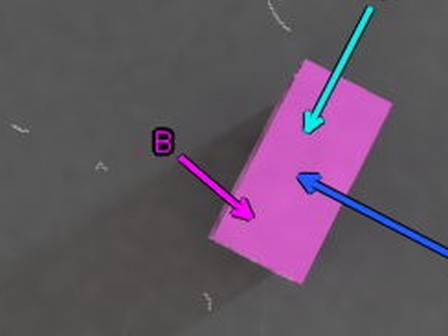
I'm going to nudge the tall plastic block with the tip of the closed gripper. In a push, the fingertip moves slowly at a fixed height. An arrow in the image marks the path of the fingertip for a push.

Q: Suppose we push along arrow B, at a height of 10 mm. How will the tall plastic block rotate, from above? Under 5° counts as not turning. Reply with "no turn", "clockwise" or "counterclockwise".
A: counterclockwise
